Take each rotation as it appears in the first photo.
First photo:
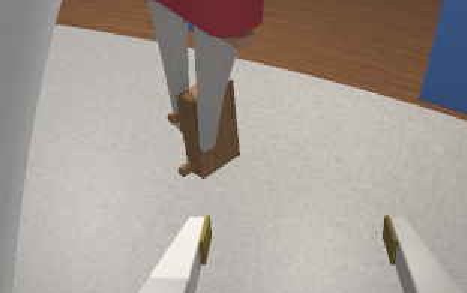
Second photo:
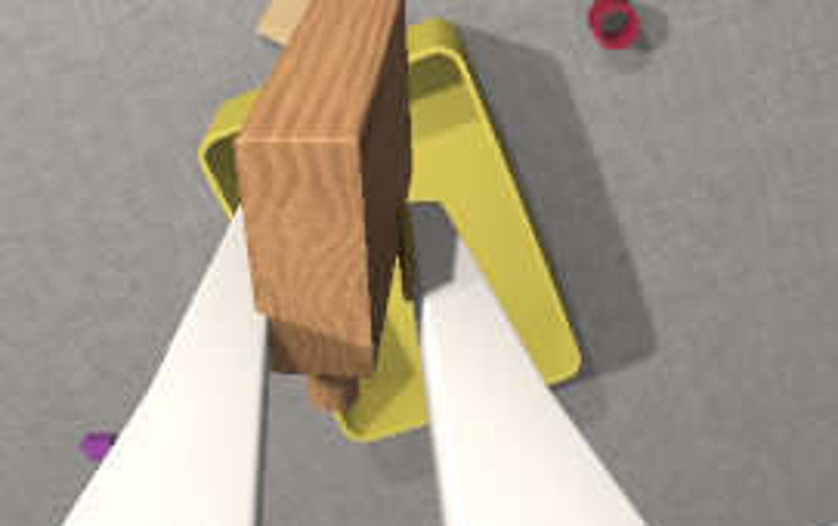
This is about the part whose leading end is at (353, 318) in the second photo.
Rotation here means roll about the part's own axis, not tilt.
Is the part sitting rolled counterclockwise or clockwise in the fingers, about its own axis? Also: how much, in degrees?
9.6° counterclockwise
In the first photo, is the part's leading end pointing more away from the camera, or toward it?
Toward
